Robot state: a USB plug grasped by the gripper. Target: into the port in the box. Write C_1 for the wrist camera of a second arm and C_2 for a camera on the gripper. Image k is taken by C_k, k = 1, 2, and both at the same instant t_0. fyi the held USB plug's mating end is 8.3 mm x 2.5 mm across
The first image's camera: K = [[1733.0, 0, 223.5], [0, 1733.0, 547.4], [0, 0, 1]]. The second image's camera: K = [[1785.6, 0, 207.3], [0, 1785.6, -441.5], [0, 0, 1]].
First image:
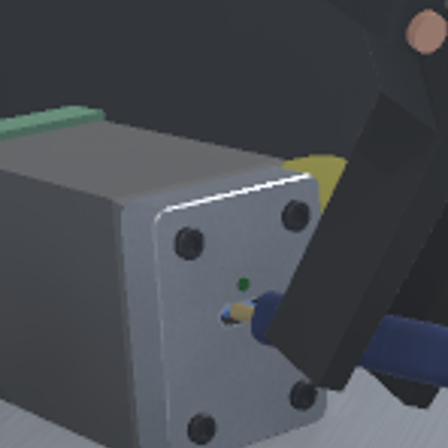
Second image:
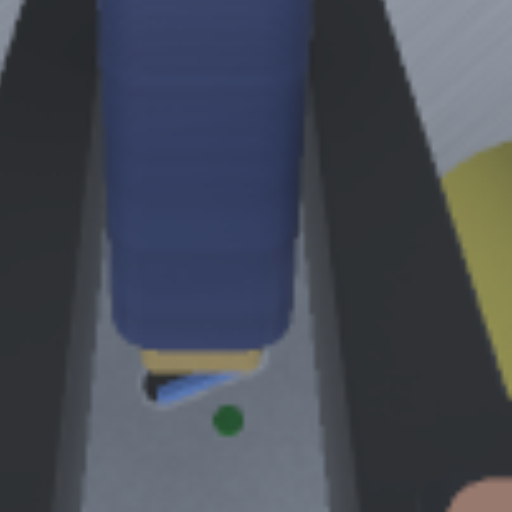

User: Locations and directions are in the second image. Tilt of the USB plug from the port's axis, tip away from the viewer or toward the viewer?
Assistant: away
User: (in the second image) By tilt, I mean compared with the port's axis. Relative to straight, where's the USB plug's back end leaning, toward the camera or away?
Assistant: It's leaning toward the camera.
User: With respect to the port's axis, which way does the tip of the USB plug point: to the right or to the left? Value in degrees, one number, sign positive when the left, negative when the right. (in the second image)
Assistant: 0
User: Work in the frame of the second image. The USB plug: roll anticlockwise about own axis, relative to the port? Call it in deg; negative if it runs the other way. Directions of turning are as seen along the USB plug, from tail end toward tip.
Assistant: -23
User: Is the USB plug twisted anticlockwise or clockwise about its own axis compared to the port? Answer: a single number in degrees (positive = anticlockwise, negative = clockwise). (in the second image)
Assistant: -23
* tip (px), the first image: (250, 314)
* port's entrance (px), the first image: (244, 312)
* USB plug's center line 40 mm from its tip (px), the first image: (445, 357)
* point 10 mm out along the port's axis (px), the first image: (287, 326)
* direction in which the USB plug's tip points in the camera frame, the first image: [-0.62, -0.24, 0.74]
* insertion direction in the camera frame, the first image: [-0.61, -0.30, 0.73]
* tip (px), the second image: (201, 357)
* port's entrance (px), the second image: (203, 368)
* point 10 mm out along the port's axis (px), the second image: (203, 277)
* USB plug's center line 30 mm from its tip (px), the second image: (204, 77)
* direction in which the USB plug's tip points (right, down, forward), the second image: [-0.01, 0.81, 0.59]
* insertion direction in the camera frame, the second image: [0.00, 0.84, 0.54]
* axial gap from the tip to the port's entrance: 1.3 mm
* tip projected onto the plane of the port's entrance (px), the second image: (201, 368)
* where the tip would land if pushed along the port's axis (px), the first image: (244, 312)
